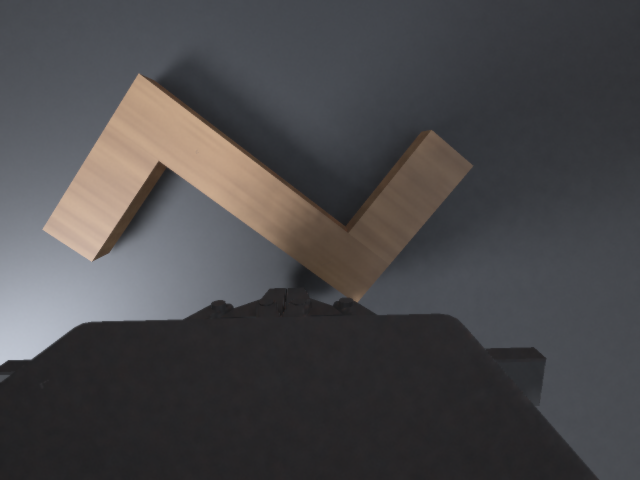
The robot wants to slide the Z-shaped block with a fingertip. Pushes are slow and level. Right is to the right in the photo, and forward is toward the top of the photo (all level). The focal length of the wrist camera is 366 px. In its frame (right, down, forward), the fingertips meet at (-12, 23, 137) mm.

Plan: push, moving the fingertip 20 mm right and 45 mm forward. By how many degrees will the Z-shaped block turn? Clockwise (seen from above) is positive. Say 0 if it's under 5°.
-33
